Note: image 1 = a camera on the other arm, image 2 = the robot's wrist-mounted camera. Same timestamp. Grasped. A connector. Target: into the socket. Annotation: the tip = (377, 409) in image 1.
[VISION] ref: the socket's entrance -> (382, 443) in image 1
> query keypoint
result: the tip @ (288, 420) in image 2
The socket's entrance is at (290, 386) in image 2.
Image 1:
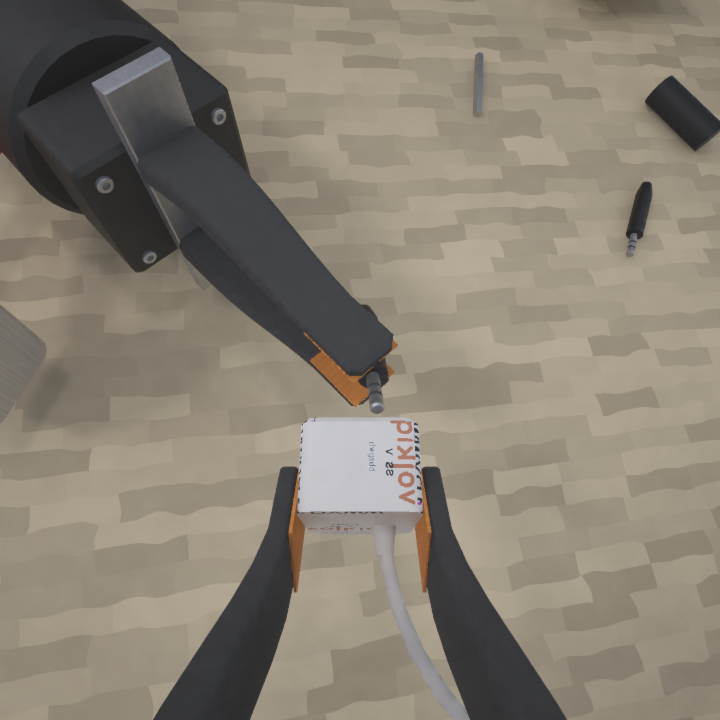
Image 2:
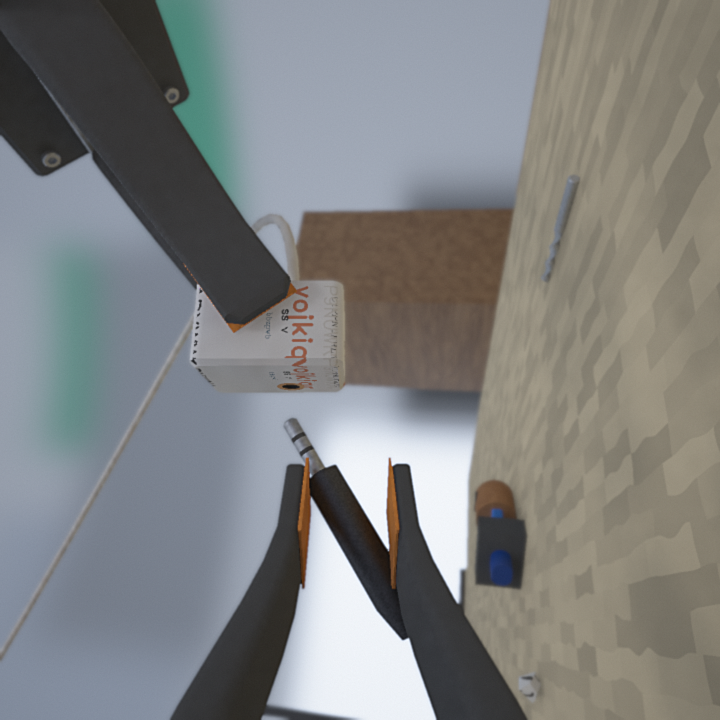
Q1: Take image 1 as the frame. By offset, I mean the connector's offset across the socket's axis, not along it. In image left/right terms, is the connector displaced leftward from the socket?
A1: Yes
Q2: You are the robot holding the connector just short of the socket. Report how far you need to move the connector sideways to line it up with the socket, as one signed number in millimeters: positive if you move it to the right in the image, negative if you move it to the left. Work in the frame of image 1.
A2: +1 mm
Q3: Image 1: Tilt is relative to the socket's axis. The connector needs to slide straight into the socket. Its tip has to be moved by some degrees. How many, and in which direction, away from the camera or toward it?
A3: 31 degrees, away from the camera.
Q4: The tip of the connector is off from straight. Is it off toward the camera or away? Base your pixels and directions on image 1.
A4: toward
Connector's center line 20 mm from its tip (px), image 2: (334, 498)
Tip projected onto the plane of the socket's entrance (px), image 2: (290, 385)
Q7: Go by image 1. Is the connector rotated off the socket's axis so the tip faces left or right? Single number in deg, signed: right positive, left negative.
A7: 5
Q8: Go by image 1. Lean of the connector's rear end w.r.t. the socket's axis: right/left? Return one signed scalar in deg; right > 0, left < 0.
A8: -5
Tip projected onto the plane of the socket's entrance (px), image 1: (377, 443)
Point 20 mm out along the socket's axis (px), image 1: (381, 364)
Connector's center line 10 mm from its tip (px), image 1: (373, 384)
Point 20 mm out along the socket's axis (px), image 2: (287, 475)
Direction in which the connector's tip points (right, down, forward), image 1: [0.06, 0.54, -0.84]
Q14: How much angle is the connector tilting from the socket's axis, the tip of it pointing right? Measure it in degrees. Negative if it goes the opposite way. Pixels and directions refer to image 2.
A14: -31
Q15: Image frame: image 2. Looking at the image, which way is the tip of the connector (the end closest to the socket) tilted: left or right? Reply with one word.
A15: left
